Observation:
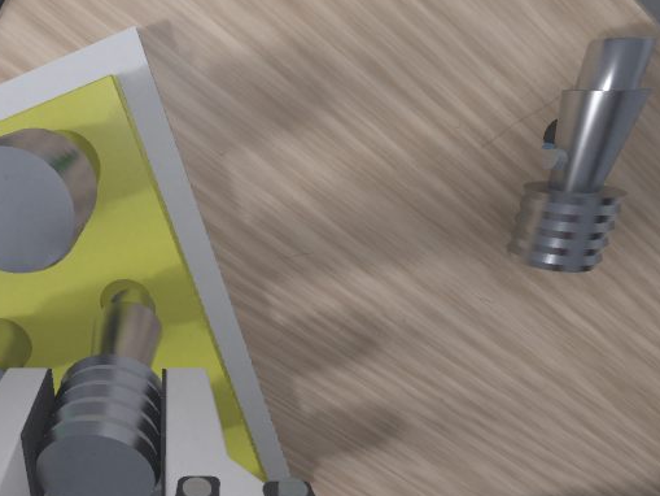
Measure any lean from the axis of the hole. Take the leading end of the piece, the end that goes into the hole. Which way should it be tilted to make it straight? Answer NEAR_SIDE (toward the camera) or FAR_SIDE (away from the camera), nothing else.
FAR_SIDE
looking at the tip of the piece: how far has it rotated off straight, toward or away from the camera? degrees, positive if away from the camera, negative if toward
-7°
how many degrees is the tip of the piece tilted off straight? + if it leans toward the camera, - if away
+7°
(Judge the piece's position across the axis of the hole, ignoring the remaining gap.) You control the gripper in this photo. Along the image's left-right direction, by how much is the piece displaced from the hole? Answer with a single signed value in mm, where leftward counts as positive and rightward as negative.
-2.7 mm
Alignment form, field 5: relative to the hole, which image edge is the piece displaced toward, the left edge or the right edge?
Right edge
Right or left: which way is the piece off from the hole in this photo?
It's off to the right.
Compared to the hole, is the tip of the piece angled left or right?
Right.
